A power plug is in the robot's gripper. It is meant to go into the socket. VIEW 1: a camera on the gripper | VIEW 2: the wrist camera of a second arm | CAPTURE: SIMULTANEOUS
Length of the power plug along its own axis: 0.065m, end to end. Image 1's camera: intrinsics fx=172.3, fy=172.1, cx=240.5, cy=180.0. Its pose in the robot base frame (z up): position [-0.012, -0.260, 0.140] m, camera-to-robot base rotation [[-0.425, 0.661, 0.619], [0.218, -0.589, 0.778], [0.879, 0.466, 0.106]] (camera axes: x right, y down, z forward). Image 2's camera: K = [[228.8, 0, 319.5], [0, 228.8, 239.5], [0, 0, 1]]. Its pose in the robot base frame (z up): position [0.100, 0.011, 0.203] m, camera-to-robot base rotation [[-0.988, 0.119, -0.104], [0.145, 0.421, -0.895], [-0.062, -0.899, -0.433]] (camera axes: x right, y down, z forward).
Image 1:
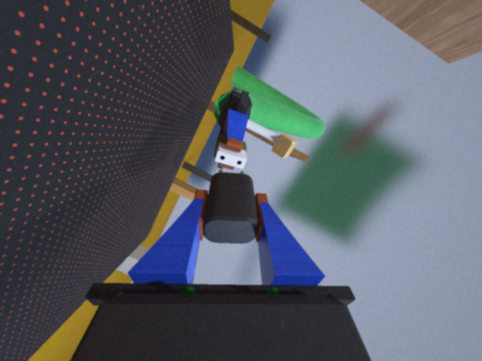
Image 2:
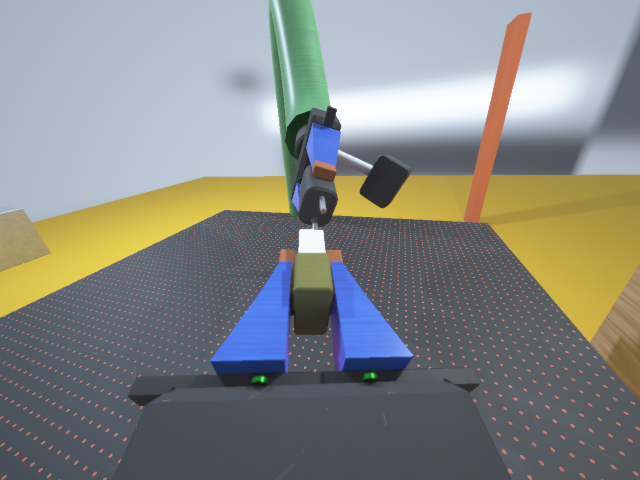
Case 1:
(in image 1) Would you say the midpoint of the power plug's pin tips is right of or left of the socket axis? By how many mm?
1.1 mm right
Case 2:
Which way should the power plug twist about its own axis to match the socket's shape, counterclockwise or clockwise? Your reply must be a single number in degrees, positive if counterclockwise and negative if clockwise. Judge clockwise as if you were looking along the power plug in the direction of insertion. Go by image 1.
-14
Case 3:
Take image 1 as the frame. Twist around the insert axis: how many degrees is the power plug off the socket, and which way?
14°, counterclockwise
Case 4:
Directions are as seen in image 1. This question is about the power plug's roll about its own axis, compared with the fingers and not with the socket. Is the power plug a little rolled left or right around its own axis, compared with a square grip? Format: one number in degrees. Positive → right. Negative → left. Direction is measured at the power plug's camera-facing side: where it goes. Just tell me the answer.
0
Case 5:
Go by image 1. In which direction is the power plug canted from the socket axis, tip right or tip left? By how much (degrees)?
0°
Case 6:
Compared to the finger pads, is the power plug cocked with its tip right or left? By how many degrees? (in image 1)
0°
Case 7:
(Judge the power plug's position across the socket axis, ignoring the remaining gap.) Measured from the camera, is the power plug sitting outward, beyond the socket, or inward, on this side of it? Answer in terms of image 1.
Inward
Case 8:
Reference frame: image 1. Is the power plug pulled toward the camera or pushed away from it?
pulled
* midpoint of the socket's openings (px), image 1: [230, 160]
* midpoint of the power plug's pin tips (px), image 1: [231, 171]
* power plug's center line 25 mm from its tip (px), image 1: [231, 189]
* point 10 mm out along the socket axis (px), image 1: [230, 165]
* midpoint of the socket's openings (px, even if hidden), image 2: [310, 252]
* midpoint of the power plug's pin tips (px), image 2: [319, 222]
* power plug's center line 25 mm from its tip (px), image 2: [317, 204]
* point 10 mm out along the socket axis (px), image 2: [309, 241]
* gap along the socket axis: 31.7 mm
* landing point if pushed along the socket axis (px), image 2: [321, 253]
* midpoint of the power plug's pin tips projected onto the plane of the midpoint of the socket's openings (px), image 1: [232, 154]
